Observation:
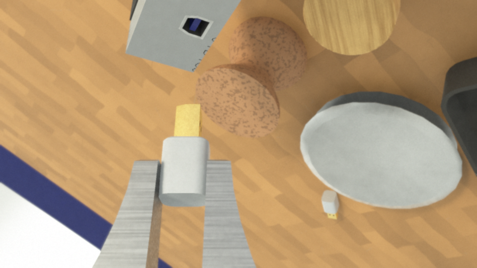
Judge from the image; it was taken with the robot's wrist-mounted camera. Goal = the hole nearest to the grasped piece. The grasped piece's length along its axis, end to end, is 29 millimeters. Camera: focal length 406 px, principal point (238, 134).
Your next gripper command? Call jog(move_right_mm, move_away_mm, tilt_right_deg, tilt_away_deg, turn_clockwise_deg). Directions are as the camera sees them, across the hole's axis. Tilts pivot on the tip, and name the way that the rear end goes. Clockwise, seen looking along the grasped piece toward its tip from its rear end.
jog(0.0, 0.0, 0, 0, 26)

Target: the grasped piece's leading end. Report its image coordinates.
(189, 110)

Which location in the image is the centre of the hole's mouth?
(195, 26)

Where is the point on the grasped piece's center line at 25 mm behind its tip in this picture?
(184, 186)

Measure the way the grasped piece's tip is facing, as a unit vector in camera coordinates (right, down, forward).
[0.00, -0.89, 0.47]

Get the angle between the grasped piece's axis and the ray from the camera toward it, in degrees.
59°

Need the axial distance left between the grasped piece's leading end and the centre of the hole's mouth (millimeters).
34.2 mm

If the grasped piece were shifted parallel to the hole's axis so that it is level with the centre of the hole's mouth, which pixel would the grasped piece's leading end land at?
(195, 26)
